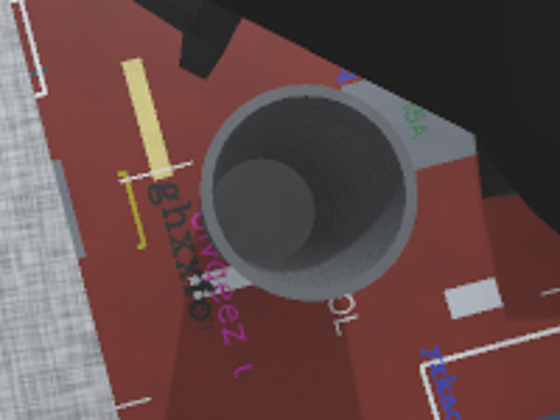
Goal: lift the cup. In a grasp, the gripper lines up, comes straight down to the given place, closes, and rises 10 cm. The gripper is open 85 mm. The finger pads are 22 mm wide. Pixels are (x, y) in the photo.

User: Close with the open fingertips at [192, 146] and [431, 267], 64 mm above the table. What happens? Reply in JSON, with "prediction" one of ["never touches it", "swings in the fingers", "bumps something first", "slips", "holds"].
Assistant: {"prediction": "holds"}
